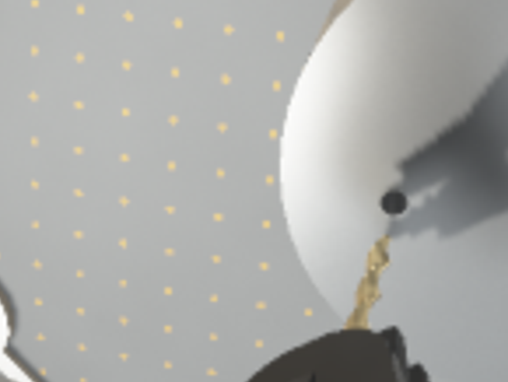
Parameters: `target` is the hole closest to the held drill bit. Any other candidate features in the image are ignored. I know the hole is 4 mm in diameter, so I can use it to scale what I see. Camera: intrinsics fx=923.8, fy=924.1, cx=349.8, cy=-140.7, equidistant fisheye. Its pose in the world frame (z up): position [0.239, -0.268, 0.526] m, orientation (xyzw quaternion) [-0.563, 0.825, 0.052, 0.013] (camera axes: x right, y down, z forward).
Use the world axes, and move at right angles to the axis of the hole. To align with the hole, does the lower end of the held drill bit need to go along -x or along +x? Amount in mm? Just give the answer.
+x, 4.5 mm
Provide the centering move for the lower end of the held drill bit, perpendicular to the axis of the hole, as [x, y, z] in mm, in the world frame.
[4.5, -3.1, 0.0]
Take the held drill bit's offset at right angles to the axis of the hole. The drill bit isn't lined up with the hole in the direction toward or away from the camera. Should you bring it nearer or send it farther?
Nearer
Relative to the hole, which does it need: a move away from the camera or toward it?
toward
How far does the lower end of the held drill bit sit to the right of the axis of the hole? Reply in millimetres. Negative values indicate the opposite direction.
-0.9
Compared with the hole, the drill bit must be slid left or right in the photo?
Right
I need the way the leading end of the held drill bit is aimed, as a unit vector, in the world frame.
[0.02, -0.12, -0.99]
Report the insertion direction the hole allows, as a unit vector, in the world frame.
[0.00, 0.00, -1.00]
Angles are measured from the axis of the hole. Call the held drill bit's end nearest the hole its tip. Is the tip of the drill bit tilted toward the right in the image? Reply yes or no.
yes
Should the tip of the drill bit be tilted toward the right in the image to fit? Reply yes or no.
no
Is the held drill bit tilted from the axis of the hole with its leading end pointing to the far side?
no
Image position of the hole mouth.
(393, 203)
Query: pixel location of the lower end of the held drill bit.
(383, 243)
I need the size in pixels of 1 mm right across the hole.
6.9
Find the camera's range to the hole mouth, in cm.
13.7 cm
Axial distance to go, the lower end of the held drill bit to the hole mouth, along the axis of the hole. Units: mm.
2.8 mm
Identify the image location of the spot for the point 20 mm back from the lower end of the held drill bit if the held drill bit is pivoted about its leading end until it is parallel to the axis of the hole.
(376, 315)
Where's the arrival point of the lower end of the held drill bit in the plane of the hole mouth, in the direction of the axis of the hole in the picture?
(384, 234)
